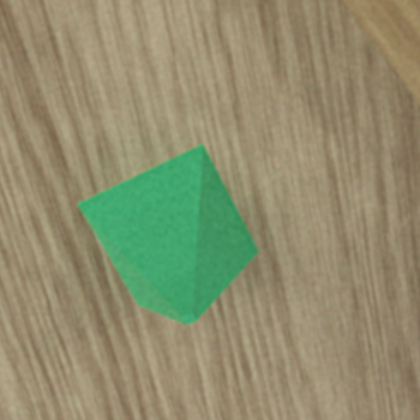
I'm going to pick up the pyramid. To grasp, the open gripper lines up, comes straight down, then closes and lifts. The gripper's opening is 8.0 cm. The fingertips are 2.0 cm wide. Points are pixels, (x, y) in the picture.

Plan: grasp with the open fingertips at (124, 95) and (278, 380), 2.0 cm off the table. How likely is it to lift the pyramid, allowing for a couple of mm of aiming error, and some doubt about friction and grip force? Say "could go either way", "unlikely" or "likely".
likely
